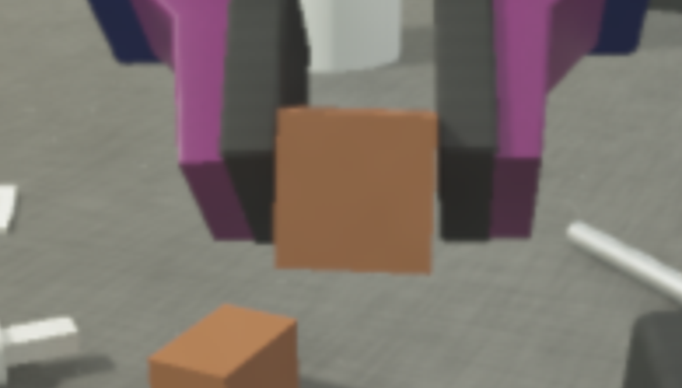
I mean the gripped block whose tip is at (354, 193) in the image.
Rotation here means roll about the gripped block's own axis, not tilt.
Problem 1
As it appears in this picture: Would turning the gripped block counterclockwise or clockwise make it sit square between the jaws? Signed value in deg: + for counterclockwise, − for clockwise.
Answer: +3
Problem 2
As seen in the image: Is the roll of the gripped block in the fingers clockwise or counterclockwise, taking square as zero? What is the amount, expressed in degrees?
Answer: 3 degrees clockwise
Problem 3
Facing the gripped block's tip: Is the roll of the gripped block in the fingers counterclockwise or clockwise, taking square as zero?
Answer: clockwise
